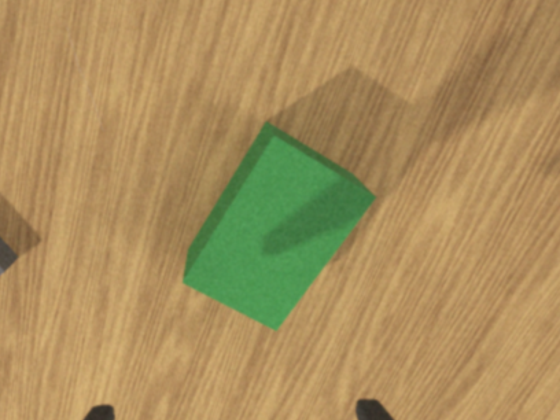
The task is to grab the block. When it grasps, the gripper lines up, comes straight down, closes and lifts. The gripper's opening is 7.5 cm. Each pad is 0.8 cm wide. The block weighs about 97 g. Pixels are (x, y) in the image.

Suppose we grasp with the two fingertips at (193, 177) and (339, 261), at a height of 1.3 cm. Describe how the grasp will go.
It's held firmly, and lifts cleanly.
